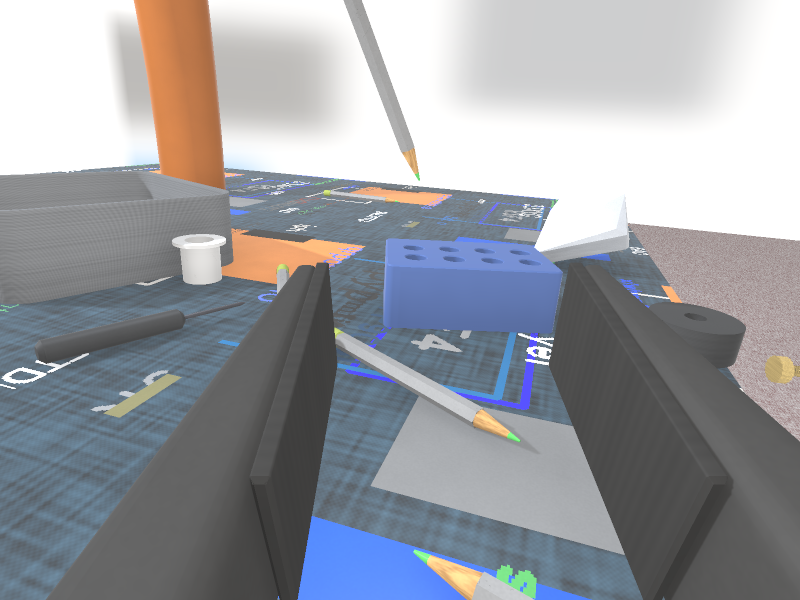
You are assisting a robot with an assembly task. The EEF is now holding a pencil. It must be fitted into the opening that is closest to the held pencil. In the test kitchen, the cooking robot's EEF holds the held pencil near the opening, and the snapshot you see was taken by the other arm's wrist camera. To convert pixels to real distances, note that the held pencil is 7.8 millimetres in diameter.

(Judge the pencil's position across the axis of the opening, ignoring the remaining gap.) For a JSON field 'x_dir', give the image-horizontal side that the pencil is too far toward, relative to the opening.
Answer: left

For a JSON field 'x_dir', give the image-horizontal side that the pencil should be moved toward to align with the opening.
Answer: right

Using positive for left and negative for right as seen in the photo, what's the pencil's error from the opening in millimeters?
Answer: +1 mm

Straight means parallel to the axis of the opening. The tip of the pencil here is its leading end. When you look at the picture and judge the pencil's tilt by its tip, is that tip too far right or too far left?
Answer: The tip is too far right.

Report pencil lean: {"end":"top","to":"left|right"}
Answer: {"end":"top","to":"left"}

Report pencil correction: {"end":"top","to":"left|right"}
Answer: {"end":"top","to":"right"}

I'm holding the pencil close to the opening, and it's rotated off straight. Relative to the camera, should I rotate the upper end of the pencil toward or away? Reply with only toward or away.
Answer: away
